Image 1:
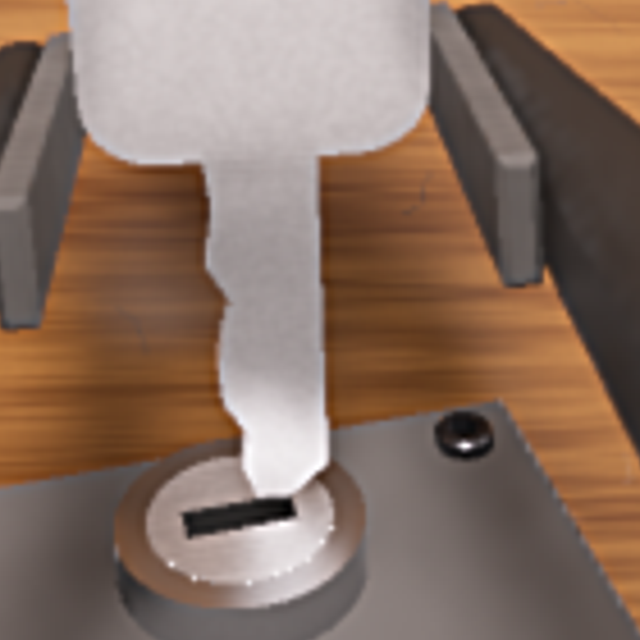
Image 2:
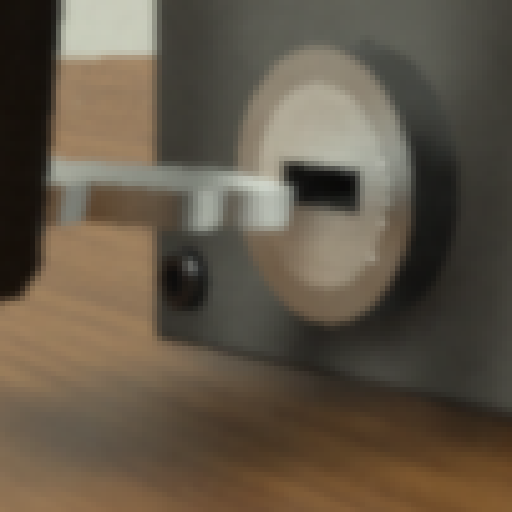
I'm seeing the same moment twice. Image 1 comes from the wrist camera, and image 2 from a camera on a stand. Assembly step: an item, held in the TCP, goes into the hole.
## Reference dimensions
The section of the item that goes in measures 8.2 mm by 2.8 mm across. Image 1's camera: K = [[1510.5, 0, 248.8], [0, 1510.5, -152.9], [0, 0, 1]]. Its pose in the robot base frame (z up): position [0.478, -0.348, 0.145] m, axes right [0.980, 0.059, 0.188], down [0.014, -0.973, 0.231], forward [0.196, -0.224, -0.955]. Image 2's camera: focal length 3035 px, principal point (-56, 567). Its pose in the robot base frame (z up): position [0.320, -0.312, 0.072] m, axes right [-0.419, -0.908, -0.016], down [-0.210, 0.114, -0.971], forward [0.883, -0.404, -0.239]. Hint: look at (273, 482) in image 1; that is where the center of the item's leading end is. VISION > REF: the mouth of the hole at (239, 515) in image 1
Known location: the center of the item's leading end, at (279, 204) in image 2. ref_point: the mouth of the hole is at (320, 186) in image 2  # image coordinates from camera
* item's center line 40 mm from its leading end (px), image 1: (249, 20)
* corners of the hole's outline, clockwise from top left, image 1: (180, 512), (290, 492), (298, 519), (186, 539)
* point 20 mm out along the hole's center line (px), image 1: (221, 279)
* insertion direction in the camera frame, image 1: [0.06, 0.97, 0.25]
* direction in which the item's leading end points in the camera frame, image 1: [0.05, 0.93, 0.36]
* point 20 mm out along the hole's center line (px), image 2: (82, 208)
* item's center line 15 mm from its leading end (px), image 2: (105, 194)
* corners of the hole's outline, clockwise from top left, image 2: (282, 159), (360, 169), (360, 214), (282, 202)
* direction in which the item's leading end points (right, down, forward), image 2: [0.84, -0.02, 0.54]
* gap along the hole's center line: 1 mm
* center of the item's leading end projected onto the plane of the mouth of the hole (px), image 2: (293, 202)
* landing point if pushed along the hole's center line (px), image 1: (274, 496)

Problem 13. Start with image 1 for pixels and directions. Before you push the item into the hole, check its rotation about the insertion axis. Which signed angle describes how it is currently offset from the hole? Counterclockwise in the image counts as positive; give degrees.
-9°

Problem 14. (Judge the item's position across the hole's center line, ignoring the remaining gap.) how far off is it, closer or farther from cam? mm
farther, 2 mm

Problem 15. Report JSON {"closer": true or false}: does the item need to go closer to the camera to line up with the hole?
{"closer": true}

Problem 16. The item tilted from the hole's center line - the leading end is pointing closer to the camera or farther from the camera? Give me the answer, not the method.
farther

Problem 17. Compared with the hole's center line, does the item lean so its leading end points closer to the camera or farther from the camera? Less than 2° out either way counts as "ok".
farther
